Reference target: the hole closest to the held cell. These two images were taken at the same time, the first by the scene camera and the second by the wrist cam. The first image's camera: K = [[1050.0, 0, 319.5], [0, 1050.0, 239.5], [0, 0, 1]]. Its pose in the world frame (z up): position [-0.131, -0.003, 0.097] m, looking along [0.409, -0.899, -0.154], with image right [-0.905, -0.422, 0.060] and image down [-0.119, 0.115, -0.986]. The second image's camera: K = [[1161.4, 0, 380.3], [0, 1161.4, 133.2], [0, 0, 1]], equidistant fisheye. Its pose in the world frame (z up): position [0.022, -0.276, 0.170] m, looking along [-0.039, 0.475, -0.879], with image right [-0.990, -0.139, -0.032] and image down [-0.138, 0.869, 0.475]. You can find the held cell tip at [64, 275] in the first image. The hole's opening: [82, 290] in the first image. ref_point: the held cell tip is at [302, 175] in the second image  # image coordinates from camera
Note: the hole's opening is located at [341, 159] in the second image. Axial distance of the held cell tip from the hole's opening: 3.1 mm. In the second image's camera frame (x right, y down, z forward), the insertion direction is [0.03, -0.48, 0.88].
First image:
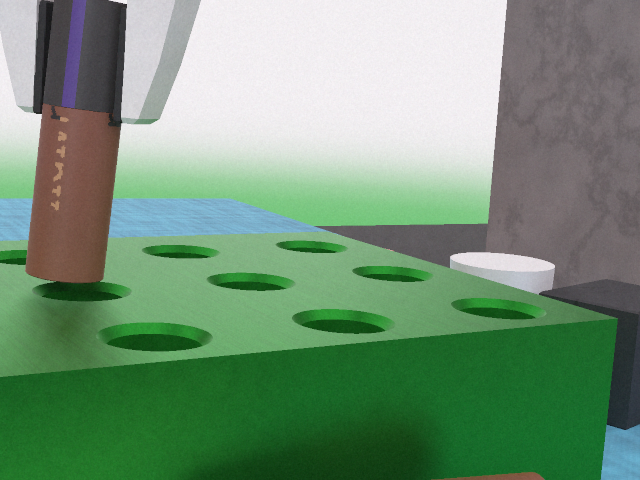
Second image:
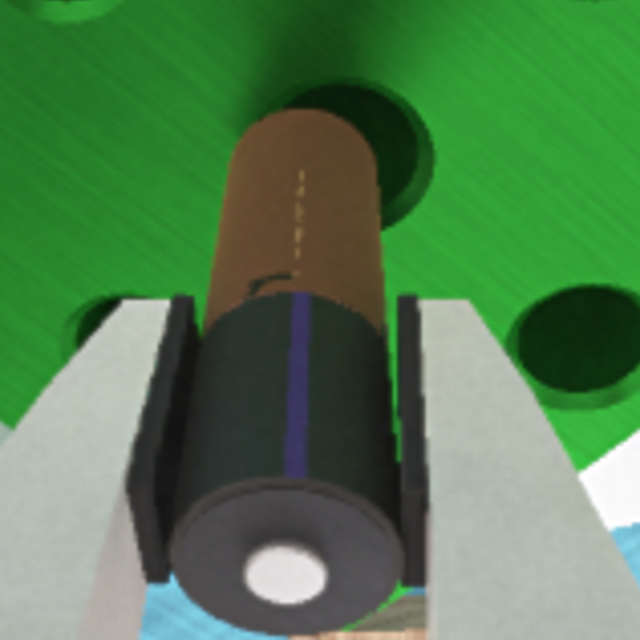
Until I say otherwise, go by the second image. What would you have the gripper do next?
Tilt the held cell's rear end 3° to the left and 3° away from the viewer, pivoting on its tip. Shift the held cell 4.5 mm to the right and 1.2 mm toward the viewer. Then push it straight in.
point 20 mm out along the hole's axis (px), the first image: [84, 207]
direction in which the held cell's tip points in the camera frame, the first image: [-0.14, 0.98, 0.13]
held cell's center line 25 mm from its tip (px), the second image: [297, 285]
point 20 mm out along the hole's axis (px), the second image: [331, 249]
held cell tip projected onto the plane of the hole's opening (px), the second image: [305, 162]
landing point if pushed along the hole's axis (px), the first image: [64, 288]
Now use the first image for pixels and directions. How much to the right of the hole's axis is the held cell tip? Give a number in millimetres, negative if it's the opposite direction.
-4.3
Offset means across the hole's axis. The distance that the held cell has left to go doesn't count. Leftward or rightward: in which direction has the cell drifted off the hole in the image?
Leftward
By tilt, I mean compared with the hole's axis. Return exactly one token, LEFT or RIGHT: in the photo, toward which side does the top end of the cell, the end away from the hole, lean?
RIGHT
